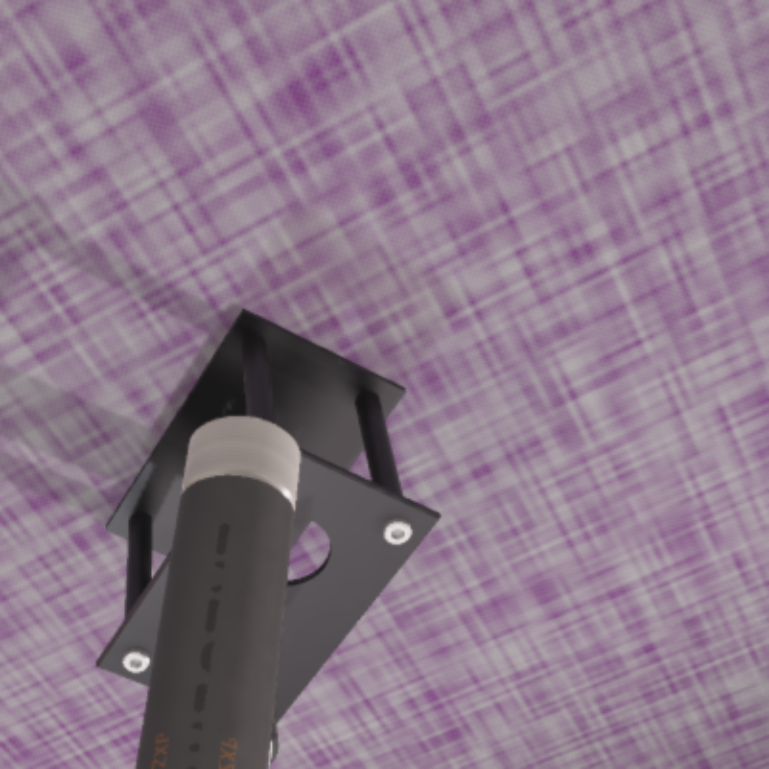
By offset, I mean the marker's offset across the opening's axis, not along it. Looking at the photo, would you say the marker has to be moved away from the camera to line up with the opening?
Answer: Yes
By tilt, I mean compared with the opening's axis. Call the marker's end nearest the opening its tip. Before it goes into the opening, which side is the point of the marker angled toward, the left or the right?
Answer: It's angled toward the right.
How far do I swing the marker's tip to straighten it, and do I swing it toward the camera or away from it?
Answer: 18°, away from the camera
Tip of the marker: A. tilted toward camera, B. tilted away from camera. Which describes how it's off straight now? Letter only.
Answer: A
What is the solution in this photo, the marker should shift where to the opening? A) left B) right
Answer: B
